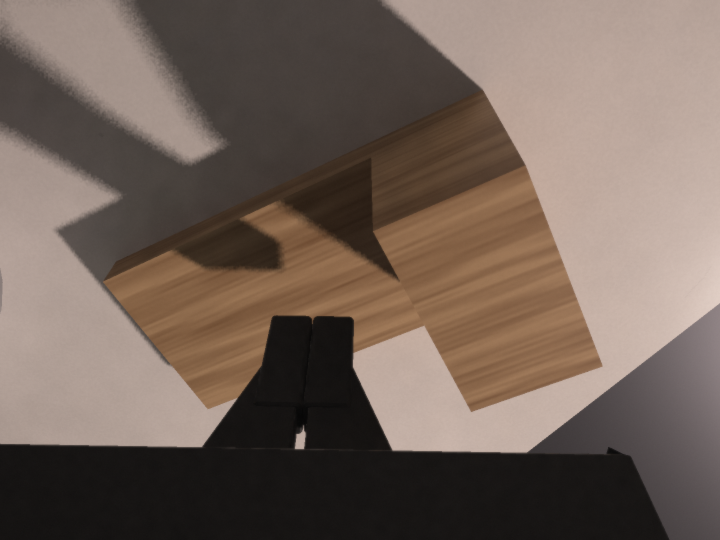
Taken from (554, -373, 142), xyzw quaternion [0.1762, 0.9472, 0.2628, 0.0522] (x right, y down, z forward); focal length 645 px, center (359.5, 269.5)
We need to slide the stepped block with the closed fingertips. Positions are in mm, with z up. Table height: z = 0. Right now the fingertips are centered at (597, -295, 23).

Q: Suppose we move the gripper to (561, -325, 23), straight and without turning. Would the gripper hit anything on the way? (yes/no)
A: yes

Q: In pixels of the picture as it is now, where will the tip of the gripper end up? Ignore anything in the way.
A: (419, 163)

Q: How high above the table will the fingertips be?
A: 23 mm

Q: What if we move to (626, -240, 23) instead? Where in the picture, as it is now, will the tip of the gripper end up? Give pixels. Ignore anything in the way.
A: (294, 508)
